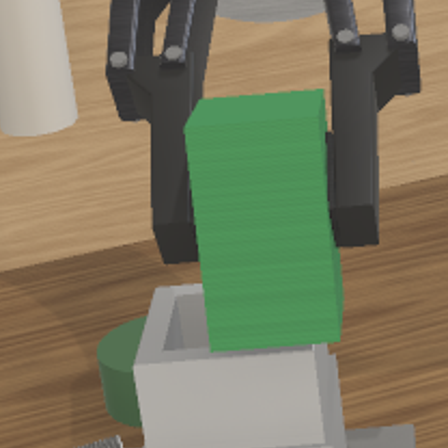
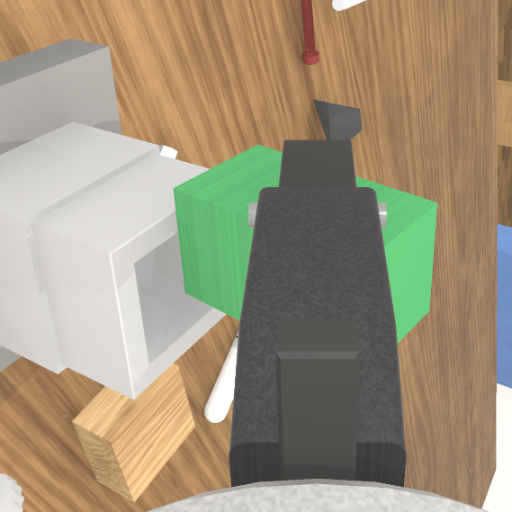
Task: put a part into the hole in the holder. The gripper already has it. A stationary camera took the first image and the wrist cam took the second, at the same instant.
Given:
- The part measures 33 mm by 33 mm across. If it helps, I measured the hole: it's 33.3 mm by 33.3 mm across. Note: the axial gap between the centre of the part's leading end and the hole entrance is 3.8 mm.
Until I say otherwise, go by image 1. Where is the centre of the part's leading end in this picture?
[279, 324]
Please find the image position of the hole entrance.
[230, 316]
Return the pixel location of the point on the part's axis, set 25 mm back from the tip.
[270, 233]
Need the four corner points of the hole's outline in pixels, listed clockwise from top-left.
[176, 295], [293, 284], [288, 339], [162, 351]
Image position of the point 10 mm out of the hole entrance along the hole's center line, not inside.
[225, 283]
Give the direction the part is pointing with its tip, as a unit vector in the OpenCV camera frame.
[0.09, 0.97, 0.23]
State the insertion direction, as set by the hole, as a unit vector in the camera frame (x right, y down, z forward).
[0.09, 0.93, 0.34]
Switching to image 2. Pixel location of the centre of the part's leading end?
[222, 217]
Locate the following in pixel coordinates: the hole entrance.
[183, 283]
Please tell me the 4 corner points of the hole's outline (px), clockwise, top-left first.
[133, 263], [215, 205], [223, 298], [149, 364]
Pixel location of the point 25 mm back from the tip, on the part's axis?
[290, 245]
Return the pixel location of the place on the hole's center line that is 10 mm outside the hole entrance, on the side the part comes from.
[211, 293]
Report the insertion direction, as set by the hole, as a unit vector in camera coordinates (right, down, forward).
[-0.86, -0.22, 0.45]
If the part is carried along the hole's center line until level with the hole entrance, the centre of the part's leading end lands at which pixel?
[211, 213]
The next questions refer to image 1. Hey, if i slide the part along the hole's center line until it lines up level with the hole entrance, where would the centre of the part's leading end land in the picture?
[281, 337]
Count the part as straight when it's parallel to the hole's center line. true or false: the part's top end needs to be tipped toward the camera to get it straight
true
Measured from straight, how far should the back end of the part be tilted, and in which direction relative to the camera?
7°, toward the camera
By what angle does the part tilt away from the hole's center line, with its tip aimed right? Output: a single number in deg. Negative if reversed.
-1
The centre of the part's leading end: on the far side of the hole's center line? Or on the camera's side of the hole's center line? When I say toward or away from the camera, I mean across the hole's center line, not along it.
camera's side
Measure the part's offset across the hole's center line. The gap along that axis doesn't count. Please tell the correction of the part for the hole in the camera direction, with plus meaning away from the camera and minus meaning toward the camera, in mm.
+16.6 mm
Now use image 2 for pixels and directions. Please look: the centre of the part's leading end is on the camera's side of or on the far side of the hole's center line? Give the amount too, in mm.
1.5 mm to the far side
